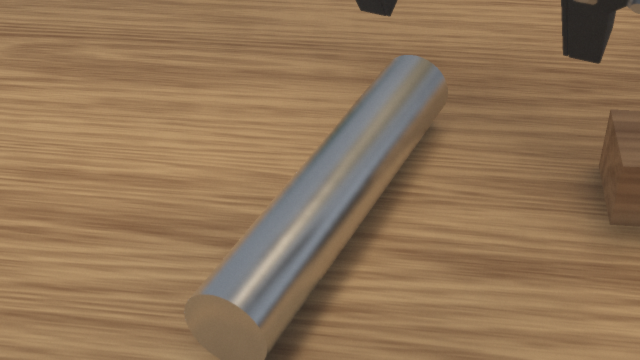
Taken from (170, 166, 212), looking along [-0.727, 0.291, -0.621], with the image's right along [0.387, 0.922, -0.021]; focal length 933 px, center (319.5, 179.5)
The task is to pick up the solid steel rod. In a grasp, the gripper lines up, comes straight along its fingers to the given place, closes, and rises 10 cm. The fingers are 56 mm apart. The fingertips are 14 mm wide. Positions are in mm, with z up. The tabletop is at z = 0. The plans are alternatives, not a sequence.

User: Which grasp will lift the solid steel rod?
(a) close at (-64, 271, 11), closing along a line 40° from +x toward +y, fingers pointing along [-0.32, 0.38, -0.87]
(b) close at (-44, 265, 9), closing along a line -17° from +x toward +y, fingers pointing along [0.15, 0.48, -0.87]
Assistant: (a)

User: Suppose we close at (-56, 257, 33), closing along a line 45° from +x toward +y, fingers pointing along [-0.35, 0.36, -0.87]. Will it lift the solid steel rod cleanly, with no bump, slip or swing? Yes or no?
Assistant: No

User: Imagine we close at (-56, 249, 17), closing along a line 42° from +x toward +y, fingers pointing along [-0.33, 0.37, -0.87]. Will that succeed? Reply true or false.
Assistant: true

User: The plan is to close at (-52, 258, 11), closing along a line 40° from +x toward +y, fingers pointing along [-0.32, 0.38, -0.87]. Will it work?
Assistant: Yes.
